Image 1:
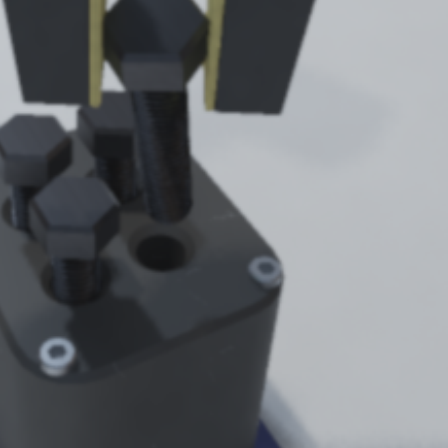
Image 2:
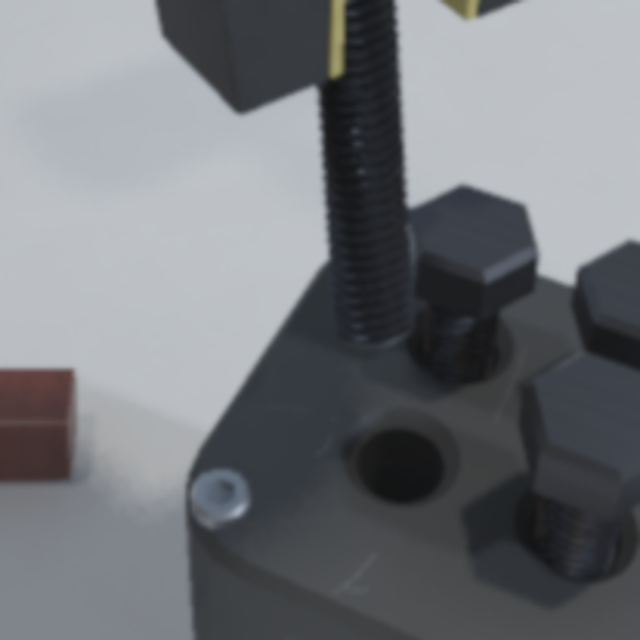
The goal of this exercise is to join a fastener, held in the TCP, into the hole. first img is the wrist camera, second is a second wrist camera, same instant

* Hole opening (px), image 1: x=161, y=246
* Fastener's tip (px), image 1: x=168, y=204
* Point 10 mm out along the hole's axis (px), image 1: x=163, y=204
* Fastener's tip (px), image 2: x=374, y=327
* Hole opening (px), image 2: x=401, y=455
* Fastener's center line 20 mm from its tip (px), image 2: x=362, y=137
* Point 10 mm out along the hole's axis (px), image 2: x=407, y=390
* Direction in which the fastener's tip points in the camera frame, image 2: [0.06, 0.94, 0.33]
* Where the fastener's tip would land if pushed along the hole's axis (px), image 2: x=367, y=425
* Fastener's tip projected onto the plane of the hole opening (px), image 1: x=164, y=267

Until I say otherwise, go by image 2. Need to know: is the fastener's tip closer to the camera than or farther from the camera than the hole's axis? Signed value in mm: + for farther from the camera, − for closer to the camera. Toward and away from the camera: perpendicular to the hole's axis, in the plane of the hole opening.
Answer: 3.3

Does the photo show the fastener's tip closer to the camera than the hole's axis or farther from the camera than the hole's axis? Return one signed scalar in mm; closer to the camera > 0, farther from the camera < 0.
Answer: -3.3

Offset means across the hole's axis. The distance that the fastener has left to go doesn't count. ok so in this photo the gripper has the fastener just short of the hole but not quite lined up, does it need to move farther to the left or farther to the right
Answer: farther to the right

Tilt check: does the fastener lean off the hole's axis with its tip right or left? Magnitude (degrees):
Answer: 7° right

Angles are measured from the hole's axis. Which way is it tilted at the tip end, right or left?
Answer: right

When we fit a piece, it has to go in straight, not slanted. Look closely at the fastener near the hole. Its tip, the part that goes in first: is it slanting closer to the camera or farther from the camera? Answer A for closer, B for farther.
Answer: A

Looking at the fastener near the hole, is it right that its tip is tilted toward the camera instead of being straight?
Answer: Yes
